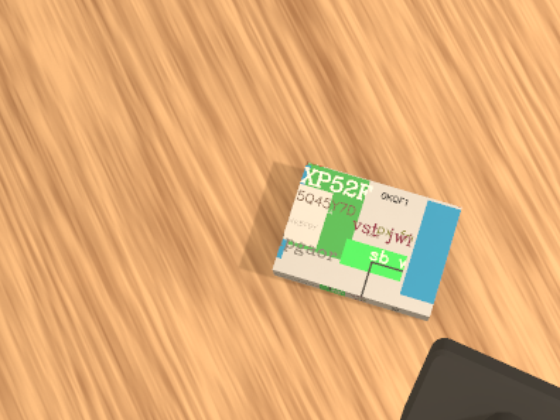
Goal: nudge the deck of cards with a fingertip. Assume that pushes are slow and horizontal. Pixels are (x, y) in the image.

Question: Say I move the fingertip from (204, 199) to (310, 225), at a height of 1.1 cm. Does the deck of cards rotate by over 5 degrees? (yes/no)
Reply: no

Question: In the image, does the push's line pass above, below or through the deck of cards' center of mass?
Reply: Through it

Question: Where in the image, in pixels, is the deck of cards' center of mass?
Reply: (367, 241)
